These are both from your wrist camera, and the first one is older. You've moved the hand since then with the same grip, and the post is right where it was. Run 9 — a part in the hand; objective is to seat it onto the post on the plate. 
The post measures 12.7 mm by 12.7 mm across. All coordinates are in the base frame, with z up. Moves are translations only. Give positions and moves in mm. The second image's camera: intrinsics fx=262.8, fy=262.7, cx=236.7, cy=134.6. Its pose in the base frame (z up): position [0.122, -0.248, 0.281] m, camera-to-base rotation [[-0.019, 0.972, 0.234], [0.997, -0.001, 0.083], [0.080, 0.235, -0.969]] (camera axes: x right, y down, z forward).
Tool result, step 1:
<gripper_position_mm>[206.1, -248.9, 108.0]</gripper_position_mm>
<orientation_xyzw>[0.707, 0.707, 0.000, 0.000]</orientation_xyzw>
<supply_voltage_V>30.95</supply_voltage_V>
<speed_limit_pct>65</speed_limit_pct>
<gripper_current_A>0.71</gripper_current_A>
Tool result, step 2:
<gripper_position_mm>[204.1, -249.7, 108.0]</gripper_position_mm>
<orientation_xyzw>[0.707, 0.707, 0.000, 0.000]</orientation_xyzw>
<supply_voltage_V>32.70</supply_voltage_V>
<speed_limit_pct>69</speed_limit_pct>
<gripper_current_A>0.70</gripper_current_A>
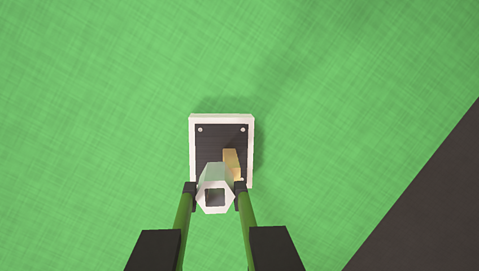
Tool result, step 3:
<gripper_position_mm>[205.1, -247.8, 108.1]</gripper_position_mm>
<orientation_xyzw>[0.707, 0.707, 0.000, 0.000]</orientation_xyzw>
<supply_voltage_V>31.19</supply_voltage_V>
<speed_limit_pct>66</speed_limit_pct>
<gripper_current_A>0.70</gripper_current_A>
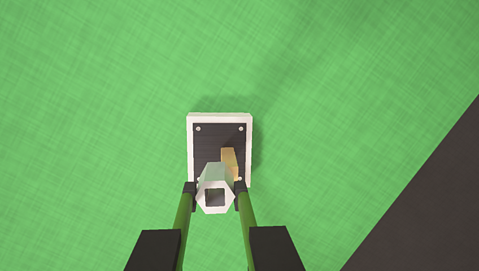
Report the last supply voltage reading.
31.19 V

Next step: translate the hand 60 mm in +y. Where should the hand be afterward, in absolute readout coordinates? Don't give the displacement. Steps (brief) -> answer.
Now at [205.1, -247.8, 108.1]
Move by [0.0, 60.0, 0.0]
x: 205.1 + 0.0 = 205.1
y: -247.8 + 60.0 = -187.8
z: 108.1 + 0.0 = 108.1
Final answer: [205.1, -187.8, 108.1]
